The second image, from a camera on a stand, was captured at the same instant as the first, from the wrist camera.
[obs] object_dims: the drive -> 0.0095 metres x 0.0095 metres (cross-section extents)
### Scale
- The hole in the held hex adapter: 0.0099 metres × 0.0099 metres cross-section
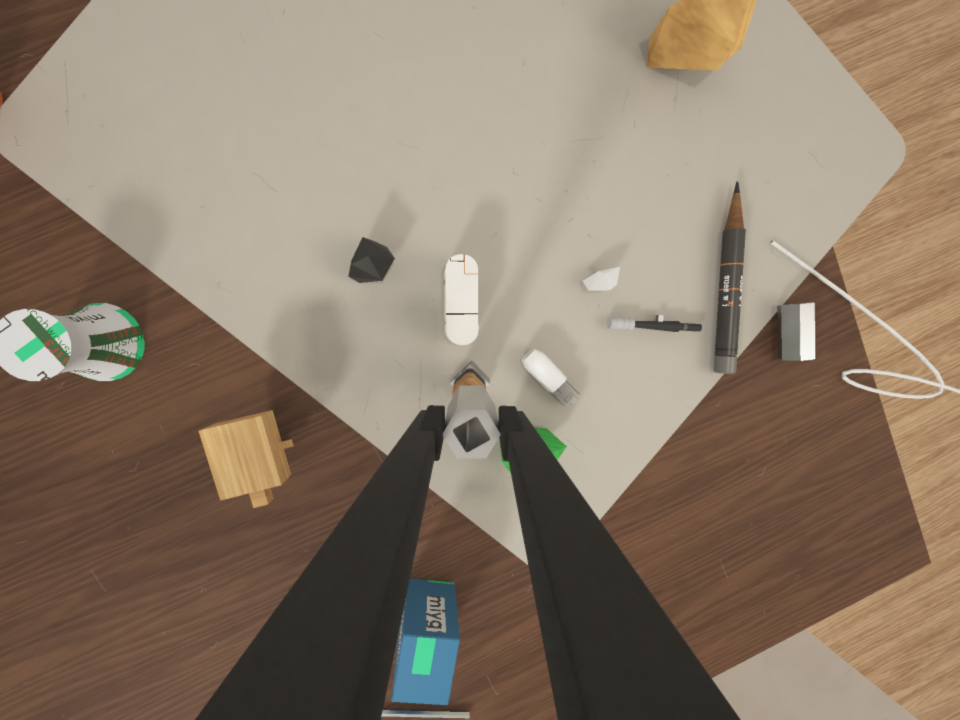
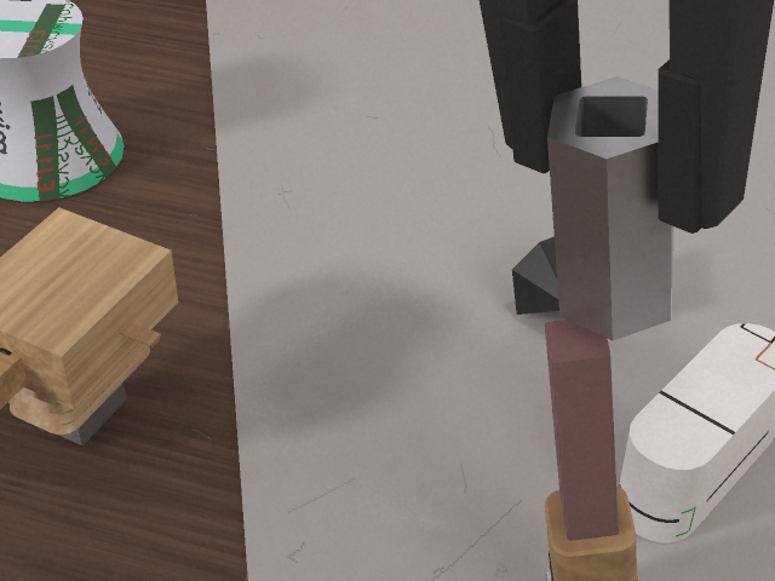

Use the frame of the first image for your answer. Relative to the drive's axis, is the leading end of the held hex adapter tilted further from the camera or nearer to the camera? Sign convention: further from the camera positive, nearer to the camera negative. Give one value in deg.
0

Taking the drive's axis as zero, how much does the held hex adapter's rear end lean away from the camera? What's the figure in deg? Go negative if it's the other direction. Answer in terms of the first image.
0

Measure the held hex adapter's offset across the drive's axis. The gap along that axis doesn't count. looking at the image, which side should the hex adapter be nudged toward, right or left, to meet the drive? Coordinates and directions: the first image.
left

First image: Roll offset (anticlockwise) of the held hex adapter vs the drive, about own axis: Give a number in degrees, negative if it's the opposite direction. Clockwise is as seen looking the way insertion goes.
-13

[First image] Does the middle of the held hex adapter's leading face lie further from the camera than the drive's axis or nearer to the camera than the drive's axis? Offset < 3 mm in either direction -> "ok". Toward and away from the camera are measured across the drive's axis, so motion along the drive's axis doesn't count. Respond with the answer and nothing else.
nearer

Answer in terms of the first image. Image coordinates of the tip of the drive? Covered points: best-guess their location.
(467, 423)

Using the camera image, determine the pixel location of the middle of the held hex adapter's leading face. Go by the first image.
(471, 405)

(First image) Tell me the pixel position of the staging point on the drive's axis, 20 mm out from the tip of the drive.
(466, 439)

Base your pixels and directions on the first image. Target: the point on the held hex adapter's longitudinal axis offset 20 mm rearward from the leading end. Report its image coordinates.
(471, 420)

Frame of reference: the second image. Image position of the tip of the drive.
(576, 338)

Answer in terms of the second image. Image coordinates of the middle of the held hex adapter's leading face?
(617, 298)

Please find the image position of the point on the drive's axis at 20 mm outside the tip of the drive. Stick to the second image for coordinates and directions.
(570, 245)

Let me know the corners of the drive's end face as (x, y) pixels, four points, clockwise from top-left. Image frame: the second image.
(543, 322), (601, 314), (611, 355), (551, 363)

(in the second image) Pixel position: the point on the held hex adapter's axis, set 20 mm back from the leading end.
(614, 202)

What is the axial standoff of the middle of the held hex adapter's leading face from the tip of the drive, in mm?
3

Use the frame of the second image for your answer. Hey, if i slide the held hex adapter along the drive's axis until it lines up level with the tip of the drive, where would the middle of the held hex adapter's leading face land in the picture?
(617, 310)

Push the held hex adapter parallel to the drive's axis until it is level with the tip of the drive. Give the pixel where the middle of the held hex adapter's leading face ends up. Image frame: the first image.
(471, 403)

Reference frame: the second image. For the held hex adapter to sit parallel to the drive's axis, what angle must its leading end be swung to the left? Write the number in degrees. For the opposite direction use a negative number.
0
